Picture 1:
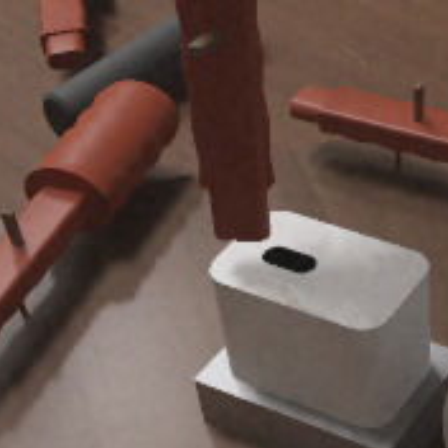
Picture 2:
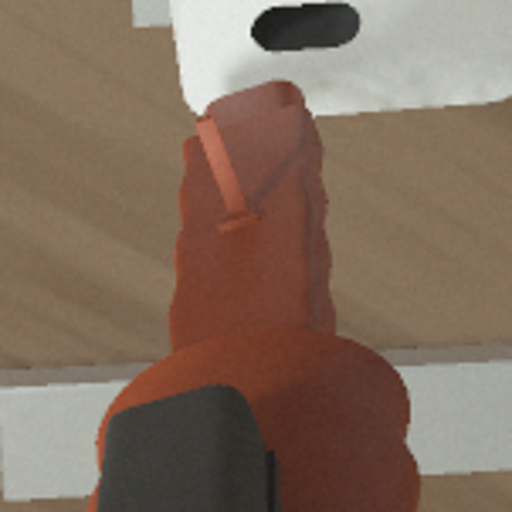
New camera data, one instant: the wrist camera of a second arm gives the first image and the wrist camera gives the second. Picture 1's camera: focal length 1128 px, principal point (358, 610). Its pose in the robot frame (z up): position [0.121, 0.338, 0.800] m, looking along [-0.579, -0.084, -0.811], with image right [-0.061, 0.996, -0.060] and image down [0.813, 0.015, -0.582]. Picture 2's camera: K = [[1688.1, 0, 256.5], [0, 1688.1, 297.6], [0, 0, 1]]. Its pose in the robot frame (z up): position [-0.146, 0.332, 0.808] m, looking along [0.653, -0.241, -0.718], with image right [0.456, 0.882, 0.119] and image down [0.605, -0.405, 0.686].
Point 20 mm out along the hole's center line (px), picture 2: (336, 152)
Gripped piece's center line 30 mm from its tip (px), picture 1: (222, 55)

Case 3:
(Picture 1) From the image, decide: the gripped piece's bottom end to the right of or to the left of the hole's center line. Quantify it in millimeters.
Left, 7.7 mm

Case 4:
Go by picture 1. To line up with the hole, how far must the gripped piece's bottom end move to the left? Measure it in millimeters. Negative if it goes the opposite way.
-7.7
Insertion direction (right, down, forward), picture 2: [-0.12, -0.69, 0.72]
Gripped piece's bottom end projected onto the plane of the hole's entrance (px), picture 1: (247, 265)
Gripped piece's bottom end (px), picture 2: (253, 109)
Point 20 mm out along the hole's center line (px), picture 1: (276, 161)

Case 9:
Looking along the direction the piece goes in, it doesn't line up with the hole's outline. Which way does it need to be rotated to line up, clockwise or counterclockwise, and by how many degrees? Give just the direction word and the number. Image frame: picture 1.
clockwise 17

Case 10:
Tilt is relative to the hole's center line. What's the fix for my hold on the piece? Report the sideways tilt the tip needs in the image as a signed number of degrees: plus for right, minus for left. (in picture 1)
3°

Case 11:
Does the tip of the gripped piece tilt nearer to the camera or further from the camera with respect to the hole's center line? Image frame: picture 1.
Nearer

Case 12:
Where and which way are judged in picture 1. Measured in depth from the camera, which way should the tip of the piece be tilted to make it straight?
Away from the camera
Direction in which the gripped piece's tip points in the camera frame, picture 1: [0.05, 0.77, 0.64]
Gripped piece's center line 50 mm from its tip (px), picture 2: (252, 396)
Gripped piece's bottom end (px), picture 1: (243, 236)
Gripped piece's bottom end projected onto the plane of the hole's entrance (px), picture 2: (246, 71)
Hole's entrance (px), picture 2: (305, 27)
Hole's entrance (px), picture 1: (289, 259)

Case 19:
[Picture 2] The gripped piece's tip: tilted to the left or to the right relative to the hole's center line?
Right
